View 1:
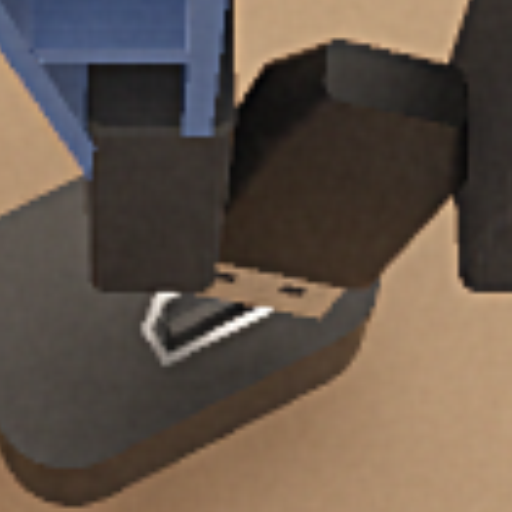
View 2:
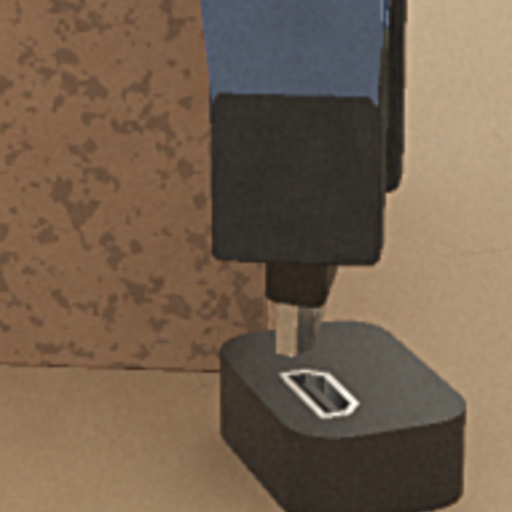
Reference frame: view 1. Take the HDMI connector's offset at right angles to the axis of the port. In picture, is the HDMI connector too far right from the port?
Yes
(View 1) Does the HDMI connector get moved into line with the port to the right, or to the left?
left
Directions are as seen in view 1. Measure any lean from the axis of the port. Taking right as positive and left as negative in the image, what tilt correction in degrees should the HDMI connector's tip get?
14.9°
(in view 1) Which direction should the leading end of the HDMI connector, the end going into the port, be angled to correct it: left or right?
right
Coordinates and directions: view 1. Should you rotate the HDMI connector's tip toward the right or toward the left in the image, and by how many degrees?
Toward the right, 14.9°
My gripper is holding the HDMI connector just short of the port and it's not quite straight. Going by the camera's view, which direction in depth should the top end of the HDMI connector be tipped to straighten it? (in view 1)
Toward the camera
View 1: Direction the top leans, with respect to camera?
Away from the camera.
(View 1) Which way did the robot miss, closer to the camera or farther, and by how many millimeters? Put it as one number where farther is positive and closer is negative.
-2.1 mm
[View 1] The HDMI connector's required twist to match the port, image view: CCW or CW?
CCW
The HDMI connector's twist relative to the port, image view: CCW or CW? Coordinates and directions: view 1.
CW
